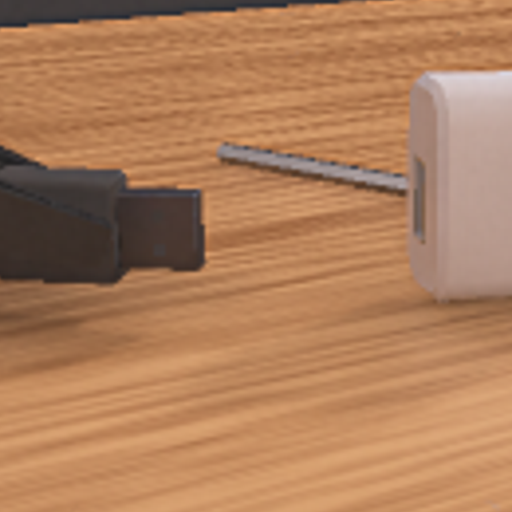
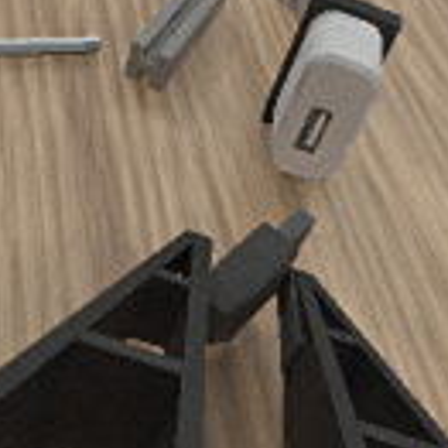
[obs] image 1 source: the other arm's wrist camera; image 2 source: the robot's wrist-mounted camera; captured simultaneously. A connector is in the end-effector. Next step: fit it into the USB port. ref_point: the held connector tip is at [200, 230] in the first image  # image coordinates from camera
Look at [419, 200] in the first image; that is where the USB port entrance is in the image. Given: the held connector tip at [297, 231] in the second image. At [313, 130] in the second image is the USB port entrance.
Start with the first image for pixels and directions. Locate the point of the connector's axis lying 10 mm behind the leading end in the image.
[134, 227]
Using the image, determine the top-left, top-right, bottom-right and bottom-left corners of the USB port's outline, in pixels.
[415, 157], [424, 165], [424, 242], [415, 234]
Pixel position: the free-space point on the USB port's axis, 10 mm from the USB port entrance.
[357, 203]
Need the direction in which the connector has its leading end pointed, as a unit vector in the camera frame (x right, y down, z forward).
[1.00, 0.04, 0.01]
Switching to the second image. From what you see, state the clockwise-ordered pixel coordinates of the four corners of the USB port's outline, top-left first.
[313, 106], [333, 113], [312, 154], [293, 147]
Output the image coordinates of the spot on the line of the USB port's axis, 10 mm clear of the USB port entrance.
[310, 154]
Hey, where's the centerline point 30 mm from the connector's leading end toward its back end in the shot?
[220, 305]
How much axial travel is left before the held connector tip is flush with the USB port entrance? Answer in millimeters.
34 mm
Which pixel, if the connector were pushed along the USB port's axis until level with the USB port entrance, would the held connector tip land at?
[309, 140]
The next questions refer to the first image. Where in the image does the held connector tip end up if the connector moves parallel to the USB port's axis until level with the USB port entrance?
[420, 219]
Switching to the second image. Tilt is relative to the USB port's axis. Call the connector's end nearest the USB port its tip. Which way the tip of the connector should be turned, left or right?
It should be turned to the left.
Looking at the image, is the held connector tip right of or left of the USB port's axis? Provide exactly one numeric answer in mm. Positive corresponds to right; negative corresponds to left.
-1
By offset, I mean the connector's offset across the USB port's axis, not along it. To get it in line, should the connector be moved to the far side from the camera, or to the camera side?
To the camera side, 3 mm.
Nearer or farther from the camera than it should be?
farther
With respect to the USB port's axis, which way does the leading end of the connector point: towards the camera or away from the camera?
Away
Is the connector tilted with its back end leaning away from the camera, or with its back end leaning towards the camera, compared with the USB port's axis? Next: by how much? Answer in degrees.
Towards, 6°
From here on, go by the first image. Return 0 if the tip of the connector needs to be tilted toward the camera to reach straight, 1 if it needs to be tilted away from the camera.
1
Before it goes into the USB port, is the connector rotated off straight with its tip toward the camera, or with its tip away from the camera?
It's rotated with its tip toward the camera.
